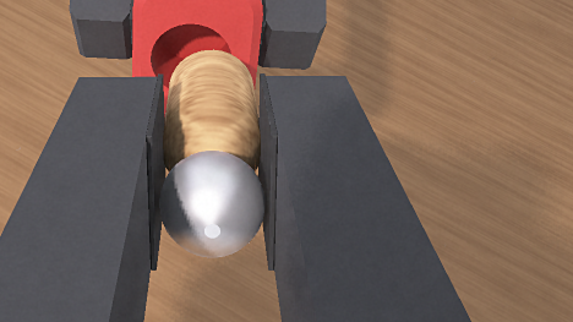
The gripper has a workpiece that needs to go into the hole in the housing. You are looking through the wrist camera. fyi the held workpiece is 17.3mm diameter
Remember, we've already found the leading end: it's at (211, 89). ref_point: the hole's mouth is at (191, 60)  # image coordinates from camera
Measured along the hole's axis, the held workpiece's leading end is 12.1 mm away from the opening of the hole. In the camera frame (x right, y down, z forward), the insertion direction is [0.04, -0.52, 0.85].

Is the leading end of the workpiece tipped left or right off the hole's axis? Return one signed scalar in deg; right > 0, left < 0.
0
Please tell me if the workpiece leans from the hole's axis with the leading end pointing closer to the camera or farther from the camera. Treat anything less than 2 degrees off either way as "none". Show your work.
If it were straight, the workpiece would be seen about 32° from end-on
It's seen about 21° from end-on
Its rear end leans 32 - 21 = 11° closer to the camera, so its leading end points farther from the camera
So: farther
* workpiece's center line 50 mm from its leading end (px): (212, 212)
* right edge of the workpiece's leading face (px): (251, 90)
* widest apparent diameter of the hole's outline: 81 px
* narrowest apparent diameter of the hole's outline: 70 px
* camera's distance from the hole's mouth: 16.6 cm
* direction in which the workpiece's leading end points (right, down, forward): [0.03, -0.35, 0.94]
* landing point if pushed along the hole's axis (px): (211, 60)
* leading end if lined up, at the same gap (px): (189, 89)
